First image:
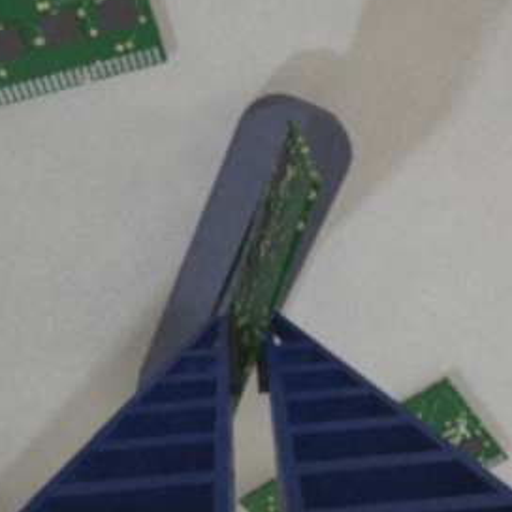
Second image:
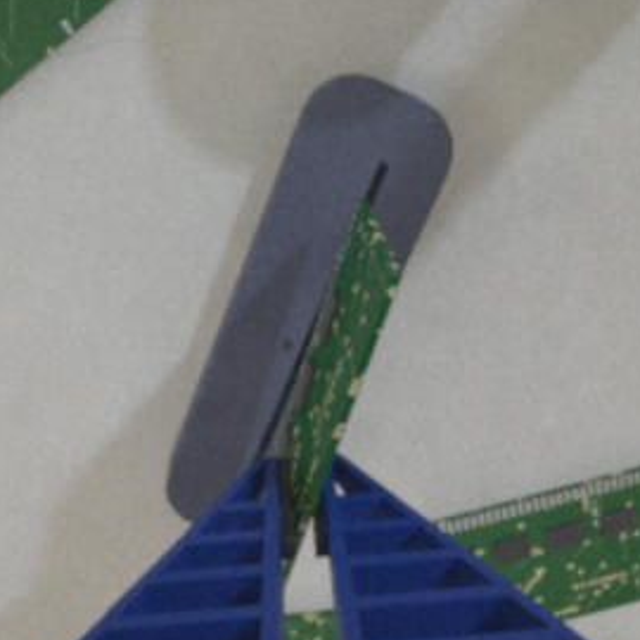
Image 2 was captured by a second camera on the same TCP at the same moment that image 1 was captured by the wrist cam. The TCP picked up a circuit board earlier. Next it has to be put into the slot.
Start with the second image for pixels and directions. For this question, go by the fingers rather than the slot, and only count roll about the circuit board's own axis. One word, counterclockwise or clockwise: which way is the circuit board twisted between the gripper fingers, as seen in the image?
clockwise
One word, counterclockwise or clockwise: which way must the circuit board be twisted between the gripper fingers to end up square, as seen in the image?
counterclockwise
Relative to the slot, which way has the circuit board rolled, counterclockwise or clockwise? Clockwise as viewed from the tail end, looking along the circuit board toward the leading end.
Counterclockwise
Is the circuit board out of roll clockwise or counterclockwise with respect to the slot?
Counterclockwise
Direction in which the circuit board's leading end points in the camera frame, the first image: [-0.08, -0.41, 0.91]
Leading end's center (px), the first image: (239, 272)
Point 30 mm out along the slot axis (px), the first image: (229, 337)
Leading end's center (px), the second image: (296, 394)
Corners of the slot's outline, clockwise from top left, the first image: (284, 140), (292, 143), (185, 388), (178, 386)
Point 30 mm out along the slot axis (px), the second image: (316, 419)
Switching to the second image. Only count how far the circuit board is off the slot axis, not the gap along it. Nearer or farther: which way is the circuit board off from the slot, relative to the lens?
Farther
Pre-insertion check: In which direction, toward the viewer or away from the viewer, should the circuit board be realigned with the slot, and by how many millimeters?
Toward the viewer, 5.3 mm
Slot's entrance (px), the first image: (230, 275)
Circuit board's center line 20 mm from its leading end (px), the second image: (299, 445)
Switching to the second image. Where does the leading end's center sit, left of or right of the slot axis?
Left
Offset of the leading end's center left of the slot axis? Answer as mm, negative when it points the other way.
3.2
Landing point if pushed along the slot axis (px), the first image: (239, 256)
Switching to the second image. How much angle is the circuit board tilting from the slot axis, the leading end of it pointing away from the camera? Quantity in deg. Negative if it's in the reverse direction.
0.0
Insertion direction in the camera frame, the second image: [-0.10, -0.41, 0.91]
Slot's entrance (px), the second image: (305, 350)
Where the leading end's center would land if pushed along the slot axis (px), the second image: (293, 375)
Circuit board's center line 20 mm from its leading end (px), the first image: (242, 313)
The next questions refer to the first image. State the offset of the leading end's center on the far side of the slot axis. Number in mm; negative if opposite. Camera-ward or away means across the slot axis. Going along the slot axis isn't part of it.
-5.7
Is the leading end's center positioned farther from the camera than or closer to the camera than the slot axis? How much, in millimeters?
5.7 mm closer
